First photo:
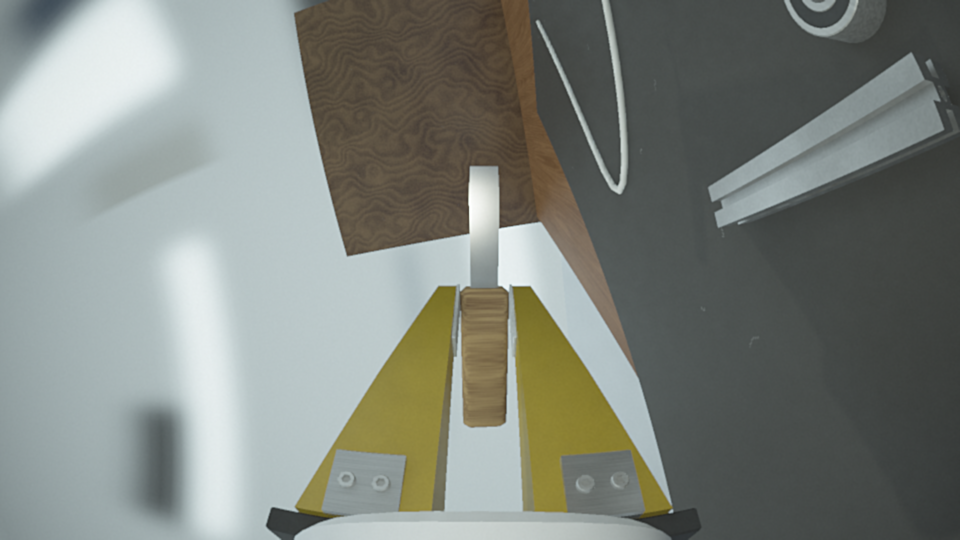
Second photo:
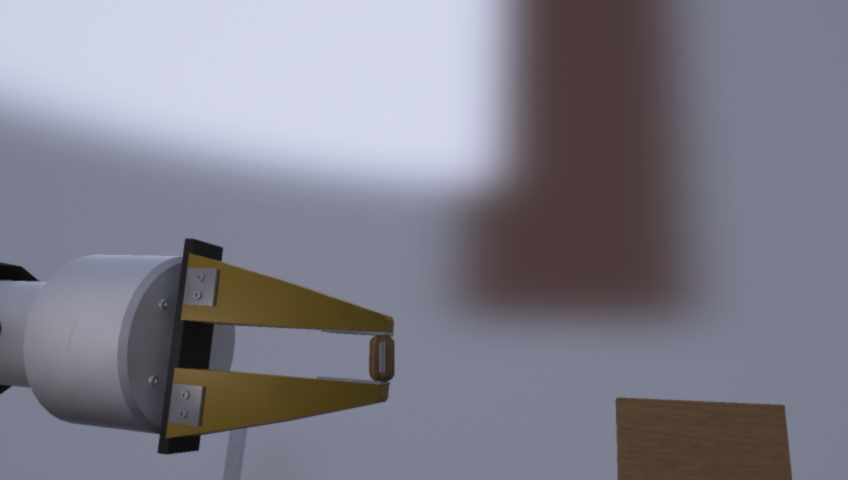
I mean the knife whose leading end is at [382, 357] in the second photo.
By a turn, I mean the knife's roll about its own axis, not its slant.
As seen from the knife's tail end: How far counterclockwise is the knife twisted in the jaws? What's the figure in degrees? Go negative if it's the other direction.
-5
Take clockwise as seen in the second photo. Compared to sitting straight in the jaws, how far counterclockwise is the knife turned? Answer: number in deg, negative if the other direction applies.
+5
